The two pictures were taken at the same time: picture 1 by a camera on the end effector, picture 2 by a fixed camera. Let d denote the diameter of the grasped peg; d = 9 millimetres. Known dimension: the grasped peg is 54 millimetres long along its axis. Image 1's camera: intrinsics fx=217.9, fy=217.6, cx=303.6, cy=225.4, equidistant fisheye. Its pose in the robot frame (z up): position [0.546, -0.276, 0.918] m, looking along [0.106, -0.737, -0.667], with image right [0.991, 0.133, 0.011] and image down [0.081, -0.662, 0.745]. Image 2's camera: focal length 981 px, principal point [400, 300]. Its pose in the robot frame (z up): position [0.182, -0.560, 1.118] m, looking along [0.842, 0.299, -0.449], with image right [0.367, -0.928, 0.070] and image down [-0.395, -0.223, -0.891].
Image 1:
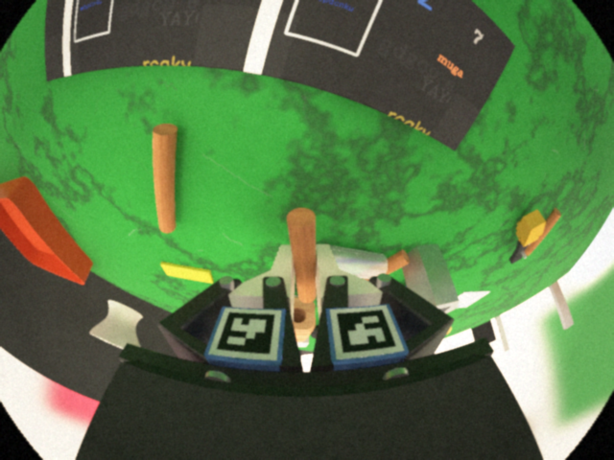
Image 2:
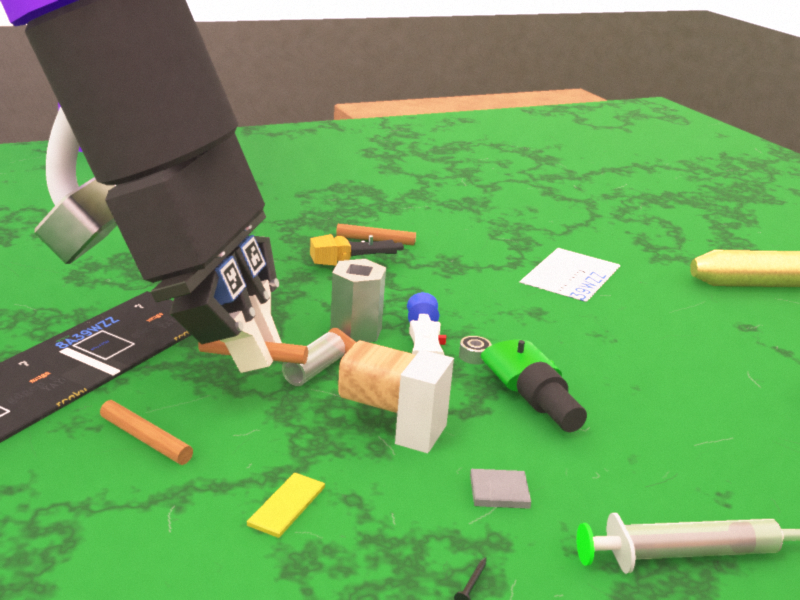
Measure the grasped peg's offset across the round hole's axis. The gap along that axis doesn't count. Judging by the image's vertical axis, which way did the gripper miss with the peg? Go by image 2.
Down
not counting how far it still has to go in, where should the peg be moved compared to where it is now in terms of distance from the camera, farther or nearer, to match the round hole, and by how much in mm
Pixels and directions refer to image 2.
nearer, 3.2 mm
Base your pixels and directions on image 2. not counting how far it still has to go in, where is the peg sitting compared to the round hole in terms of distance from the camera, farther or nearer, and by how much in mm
farther, 3.2 mm
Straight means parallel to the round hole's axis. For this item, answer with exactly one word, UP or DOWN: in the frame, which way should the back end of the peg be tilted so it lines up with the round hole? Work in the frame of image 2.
UP
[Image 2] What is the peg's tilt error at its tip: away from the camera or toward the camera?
The tip is off by 7° away from the camera.
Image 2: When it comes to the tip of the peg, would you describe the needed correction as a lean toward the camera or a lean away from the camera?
Toward
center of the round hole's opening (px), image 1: [298, 315]
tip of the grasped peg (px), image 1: [307, 295]
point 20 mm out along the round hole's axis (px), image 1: [302, 303]
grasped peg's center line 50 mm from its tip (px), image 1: [301, 226]
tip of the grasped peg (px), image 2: [305, 355]
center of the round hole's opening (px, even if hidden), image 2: [350, 364]
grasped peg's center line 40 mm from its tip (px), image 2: [228, 346]
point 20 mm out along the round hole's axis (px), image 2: [312, 354]
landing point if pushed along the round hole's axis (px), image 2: [351, 367]
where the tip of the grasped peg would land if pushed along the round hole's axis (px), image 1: [301, 310]
